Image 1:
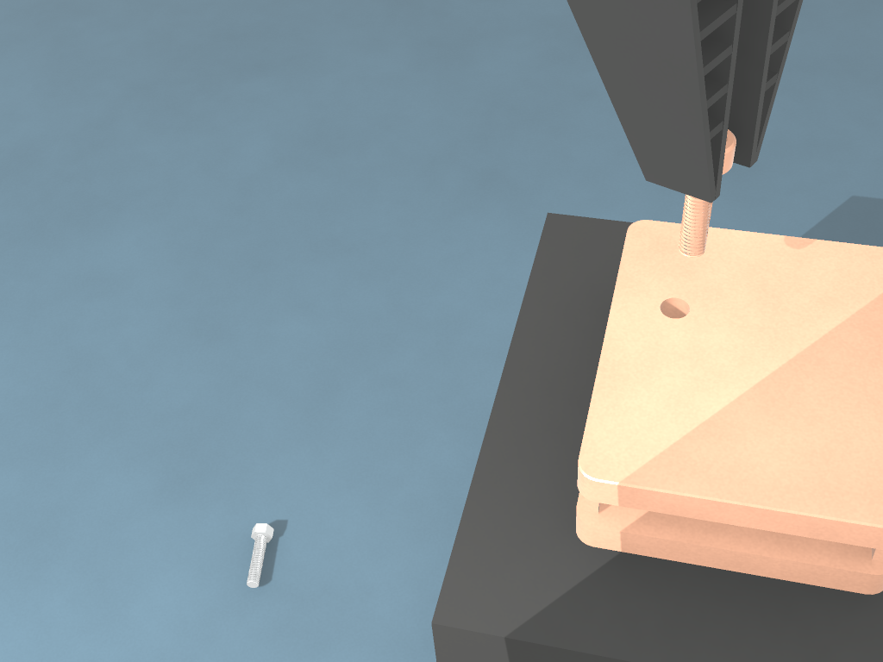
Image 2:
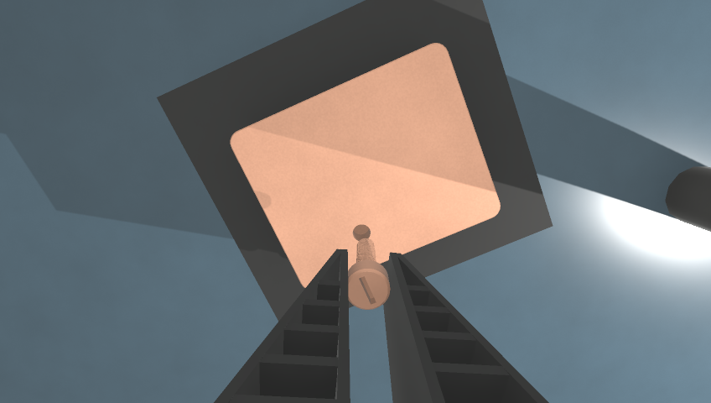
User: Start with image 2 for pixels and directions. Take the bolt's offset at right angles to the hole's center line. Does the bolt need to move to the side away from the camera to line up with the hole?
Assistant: Yes
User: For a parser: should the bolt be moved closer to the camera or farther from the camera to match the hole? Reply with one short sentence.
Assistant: It should be moved farther from the camera.
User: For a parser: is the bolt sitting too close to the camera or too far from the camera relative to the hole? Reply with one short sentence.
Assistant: It is too close to the camera.
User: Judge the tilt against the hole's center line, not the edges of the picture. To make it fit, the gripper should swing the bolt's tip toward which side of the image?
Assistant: Left
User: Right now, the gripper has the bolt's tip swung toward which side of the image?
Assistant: Right
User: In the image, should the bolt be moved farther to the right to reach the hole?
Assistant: No
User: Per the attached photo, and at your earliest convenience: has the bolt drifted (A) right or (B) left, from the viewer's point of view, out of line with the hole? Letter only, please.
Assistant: A
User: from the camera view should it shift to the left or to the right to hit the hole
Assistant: to the left
